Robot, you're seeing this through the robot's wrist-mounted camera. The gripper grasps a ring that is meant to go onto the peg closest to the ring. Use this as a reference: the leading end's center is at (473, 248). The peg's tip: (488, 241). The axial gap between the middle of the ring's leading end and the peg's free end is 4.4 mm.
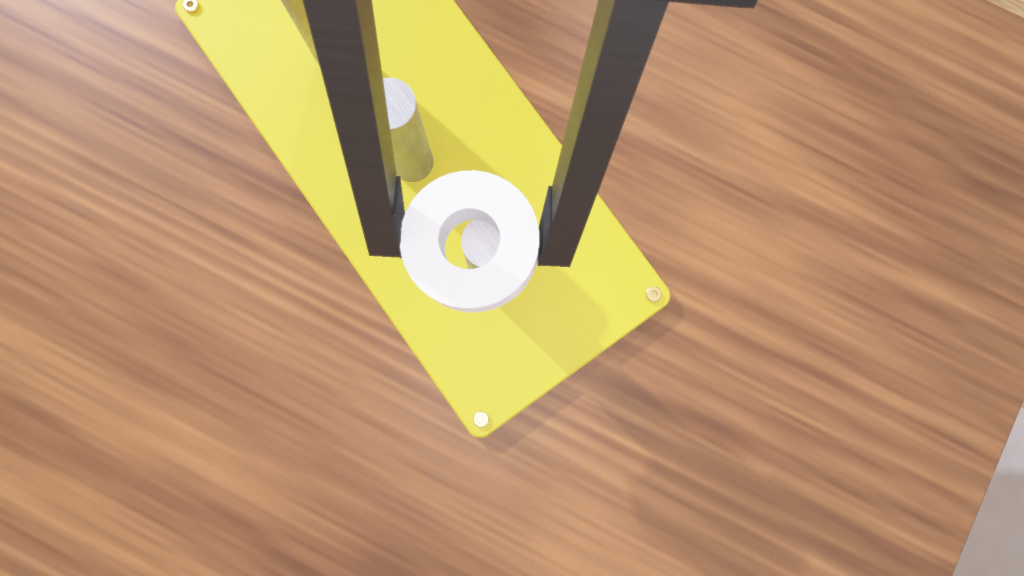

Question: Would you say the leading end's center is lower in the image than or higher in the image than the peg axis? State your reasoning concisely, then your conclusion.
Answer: Leading end at (473, 248), peg at (488, 241)
Gap along the axis ≈ 4.4 mm
Pushed straight on, it lands at (474, 251)
Its miss has a component of 9.9 px down in the image
Scale that way ≈ 3.9 px/mm
Offset = 9.9 / 3.9 = 2.5 mm
=> Lower
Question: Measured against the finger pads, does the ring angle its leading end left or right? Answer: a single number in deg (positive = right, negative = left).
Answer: 6
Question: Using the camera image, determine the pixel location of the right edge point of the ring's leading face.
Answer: (538, 247)
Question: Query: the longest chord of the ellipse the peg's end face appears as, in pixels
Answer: 54 px
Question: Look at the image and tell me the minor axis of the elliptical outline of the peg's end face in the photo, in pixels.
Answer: 53 px
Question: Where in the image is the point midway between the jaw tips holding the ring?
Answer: (471, 244)
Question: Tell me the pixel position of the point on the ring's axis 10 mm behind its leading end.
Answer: (469, 240)
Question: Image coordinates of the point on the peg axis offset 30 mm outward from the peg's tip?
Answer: (487, 213)
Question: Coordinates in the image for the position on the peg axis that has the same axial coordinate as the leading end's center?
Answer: (488, 237)
